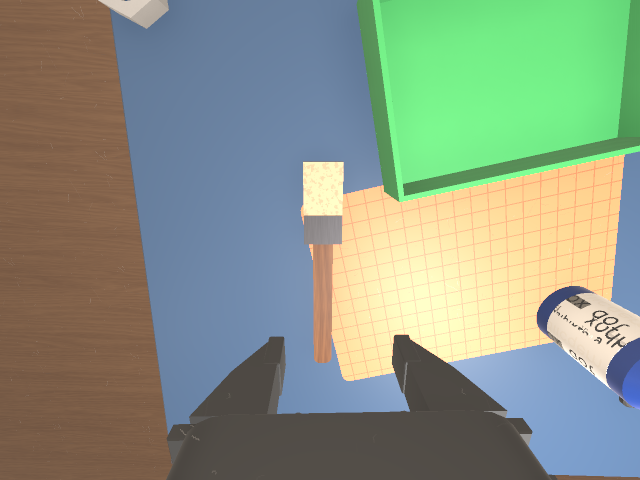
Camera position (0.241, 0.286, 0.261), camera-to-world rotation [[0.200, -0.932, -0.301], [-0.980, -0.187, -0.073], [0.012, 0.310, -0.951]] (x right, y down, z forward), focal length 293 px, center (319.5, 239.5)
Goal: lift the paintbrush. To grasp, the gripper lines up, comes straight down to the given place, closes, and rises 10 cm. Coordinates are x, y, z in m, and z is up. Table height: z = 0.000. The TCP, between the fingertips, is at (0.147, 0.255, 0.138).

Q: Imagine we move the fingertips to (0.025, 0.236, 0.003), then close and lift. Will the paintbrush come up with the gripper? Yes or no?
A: No
